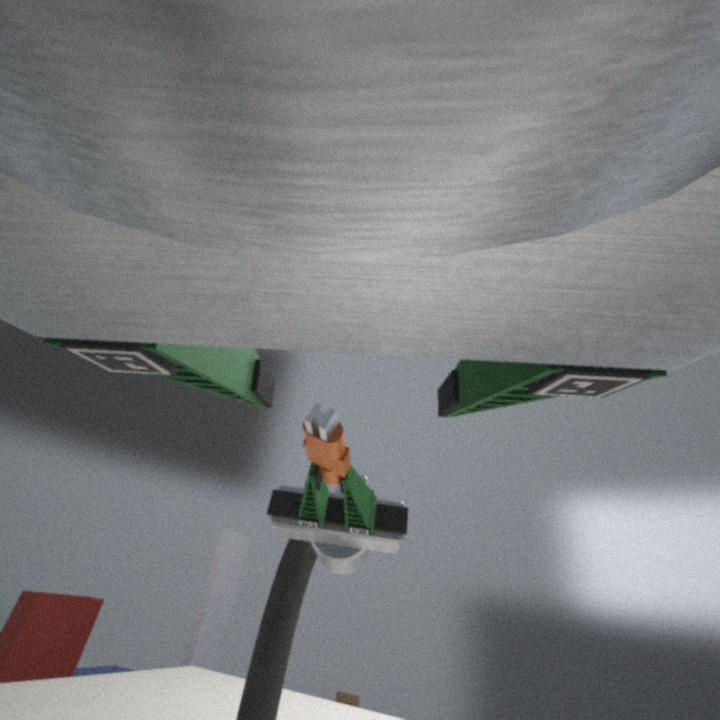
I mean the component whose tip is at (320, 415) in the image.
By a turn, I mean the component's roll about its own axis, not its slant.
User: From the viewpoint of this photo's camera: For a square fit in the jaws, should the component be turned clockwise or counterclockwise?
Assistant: counterclockwise
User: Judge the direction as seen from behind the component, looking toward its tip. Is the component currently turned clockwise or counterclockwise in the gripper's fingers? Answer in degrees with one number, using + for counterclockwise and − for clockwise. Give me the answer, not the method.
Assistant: 19
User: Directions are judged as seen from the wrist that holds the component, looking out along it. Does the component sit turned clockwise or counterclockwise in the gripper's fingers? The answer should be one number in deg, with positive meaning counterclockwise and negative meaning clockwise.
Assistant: 19
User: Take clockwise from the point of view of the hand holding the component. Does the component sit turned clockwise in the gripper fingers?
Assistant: no
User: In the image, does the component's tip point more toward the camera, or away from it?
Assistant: toward
